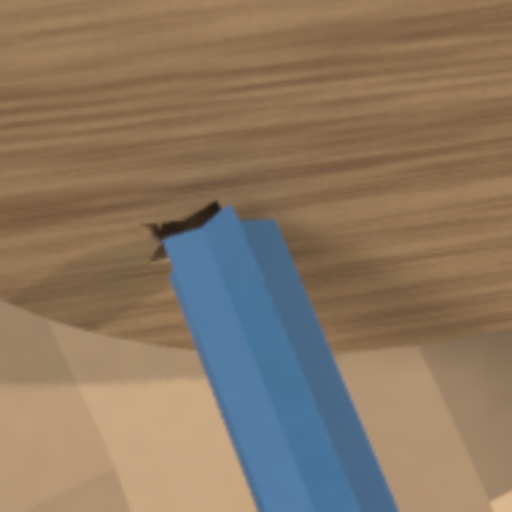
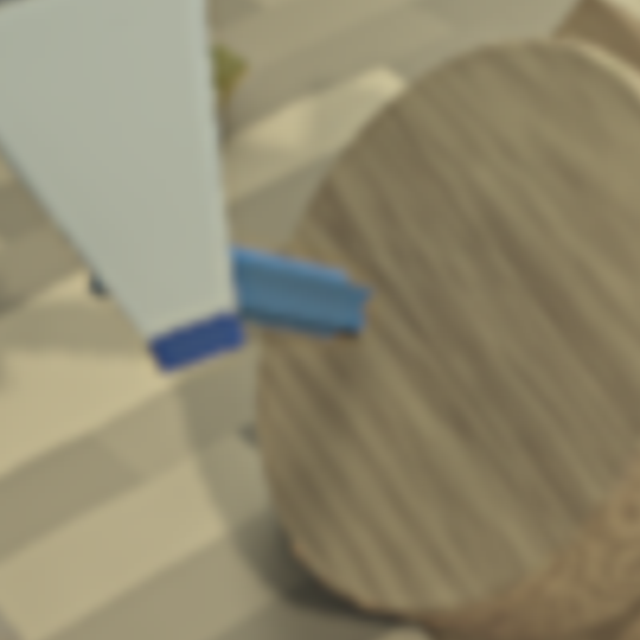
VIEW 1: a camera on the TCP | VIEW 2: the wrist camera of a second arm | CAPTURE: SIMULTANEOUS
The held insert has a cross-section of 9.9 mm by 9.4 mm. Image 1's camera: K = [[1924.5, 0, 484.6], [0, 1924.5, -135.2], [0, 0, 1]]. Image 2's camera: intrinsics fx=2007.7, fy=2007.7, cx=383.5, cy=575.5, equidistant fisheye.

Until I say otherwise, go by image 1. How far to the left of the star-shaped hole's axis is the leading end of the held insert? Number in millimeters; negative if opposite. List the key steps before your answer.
Tip at [213, 237], star-shaped hole at [201, 237]
Gap along the axis ≈ 1.4 mm
Pushed straight in, it lands at [212, 223]
Its miss has a component of 11.9 px right
Scale that way ≈ 12.18 px/mm
Offset = 11.9 / 12.18 = 1.0 mm
So: -1.0
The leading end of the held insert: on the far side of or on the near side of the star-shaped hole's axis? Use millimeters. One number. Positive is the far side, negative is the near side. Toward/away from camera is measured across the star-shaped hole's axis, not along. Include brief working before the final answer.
Image 1: tip at [213, 237], star-shaped hole at [201, 237]
Image 2: tip at [347, 306], star-shaped hole at [343, 315]
Let g be the gap along the axis, d the offset away from image 1's camera, and s the offset to the right in image 1
s ≈ 1.0 mm
In image 1 it looks 0.2 mm out along the axis: 0.88 g + 0.48 d = 0.2
In image 2 it looks -1.4 mm across the axis (down is positive): 0.88 d + 0.48 s = -1.4
Solving: g = 1.4 mm, d = -2.1 mm
So: -2.1
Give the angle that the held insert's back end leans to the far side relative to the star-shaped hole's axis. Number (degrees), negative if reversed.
-2
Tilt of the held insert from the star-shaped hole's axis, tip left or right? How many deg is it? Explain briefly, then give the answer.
Tip at [213, 237]
20 mm back along its center line: [299, 452]
If it were straight, that would be at [231, 472]
The difference has a component of 69.4 px right
At about 13.27 px/mm, that's 69.4 / 13.27 = 5.2 mm
Its back end leans asin(5.2 / 20) = 15° that way, so its tip points left
So: Left, 15°
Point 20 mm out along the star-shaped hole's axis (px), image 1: [218, 468]
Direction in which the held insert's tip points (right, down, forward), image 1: [-0.41, -0.71, 0.58]
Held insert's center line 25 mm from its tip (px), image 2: [238, 284]
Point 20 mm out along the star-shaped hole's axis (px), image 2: [239, 276]
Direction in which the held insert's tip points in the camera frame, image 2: [0.57, 0.02, 0.82]
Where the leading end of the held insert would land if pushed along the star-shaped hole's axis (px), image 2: [354, 309]
